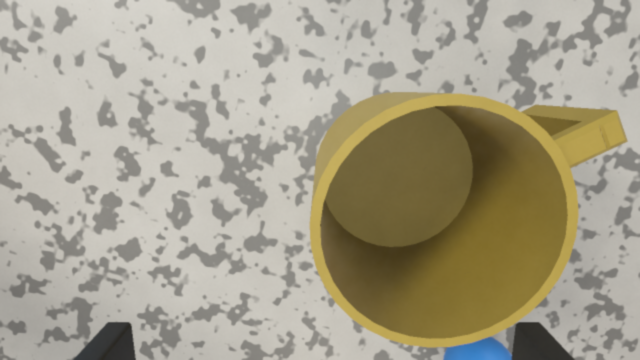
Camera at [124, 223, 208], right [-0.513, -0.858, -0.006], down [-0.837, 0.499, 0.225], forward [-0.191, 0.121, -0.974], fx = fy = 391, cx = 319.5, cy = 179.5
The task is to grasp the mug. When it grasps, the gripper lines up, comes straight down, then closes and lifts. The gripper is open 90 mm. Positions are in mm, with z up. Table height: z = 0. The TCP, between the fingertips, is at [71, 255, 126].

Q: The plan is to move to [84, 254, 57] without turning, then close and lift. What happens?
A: It's held firmly, and lifts cleanly.

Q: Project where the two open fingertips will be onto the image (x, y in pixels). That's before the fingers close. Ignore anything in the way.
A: [198, 216] and [421, 216]

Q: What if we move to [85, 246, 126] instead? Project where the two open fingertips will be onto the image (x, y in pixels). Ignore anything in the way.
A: [129, 289] and [519, 289]

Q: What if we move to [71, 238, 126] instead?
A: [194, 319] and [578, 319]

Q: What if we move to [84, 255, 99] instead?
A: [150, 261] and [450, 261]

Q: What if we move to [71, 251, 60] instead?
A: [219, 241] and [442, 241]

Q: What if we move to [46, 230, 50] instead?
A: [298, 255] and [505, 255]
